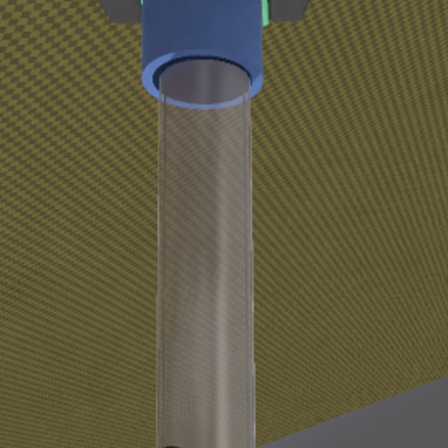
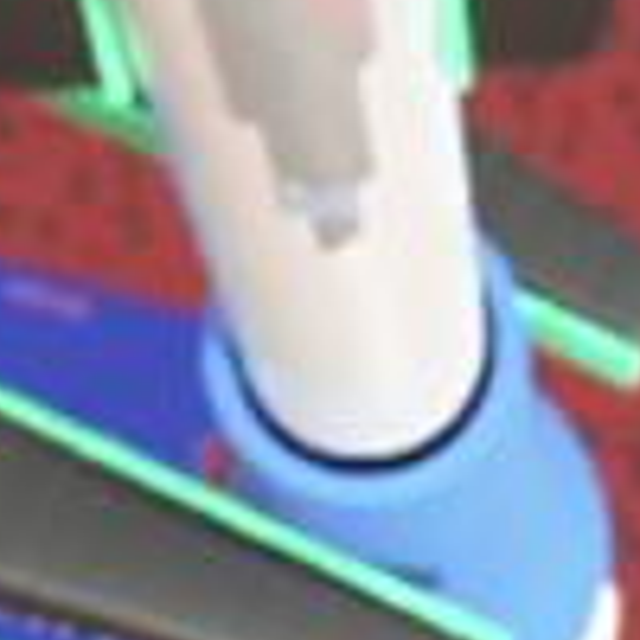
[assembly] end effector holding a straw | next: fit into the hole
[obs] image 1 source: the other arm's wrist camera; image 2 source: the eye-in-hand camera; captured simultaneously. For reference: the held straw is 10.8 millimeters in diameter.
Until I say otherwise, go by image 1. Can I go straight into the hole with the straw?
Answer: Yes. It's lined up and straight, so push it straight in.

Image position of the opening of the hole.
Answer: (202, 80)

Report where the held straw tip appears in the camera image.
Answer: (204, 82)

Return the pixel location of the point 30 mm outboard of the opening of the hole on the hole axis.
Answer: (203, 322)

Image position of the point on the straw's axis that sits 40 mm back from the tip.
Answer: (205, 411)

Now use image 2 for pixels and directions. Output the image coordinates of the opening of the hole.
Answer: (364, 345)

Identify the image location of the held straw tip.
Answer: (361, 334)

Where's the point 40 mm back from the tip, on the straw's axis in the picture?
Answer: (298, 73)

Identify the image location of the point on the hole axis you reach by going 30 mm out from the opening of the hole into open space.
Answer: (320, 161)

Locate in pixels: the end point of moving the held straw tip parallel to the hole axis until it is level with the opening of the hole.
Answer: (362, 336)

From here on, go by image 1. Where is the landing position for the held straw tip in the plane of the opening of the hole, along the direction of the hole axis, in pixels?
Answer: (204, 79)
